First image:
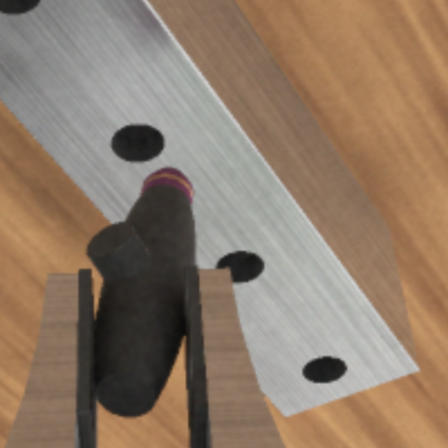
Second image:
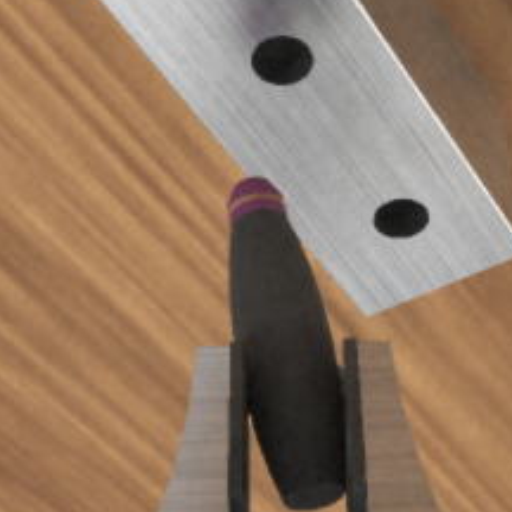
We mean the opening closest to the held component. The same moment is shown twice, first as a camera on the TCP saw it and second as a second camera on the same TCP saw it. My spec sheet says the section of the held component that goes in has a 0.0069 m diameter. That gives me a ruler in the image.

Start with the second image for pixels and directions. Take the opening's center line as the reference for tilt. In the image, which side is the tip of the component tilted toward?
Left
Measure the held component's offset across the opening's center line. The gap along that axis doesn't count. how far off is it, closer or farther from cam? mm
farther, 7.6 mm
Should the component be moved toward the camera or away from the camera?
toward the camera
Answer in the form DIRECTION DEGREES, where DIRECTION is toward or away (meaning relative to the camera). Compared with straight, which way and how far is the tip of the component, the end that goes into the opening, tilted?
toward 11
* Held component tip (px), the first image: (169, 181)
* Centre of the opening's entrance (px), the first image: (137, 143)
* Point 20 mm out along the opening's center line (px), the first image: (141, 246)
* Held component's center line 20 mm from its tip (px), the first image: (150, 275)
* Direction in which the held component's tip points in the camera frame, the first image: [0.11, -0.53, 0.84]
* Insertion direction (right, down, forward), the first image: [-0.04, -0.68, 0.73]
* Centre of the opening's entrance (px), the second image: (282, 60)
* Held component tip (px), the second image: (252, 188)
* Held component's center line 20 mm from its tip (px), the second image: (280, 329)
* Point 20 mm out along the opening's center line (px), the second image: (285, 168)
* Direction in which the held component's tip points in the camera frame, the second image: [-0.20, -0.79, 0.58]
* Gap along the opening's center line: 1.52 cm
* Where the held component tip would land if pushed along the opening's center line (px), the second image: (252, 107)
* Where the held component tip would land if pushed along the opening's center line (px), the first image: (165, 104)
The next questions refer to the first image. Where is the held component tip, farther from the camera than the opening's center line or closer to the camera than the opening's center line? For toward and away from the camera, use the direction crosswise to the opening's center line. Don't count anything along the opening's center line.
Closer
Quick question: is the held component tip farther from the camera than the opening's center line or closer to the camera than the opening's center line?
Closer
